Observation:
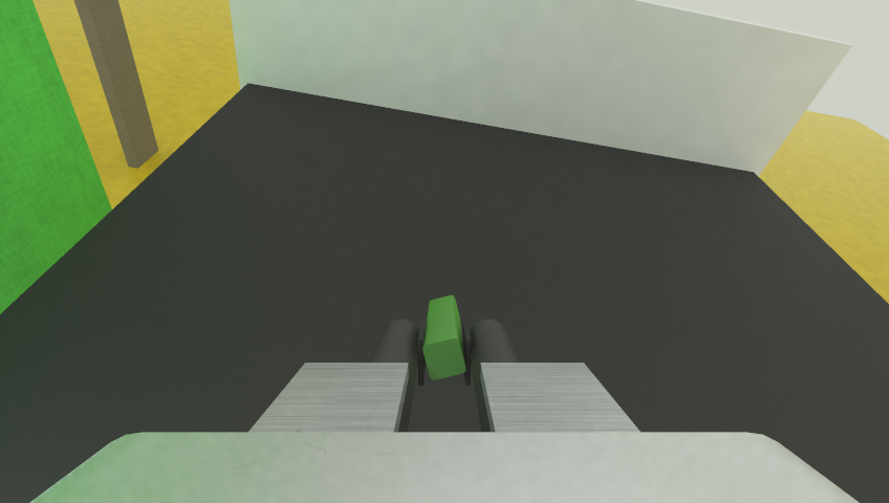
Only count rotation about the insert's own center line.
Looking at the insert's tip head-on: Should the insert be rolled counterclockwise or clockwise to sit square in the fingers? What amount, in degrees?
14° counterclockwise
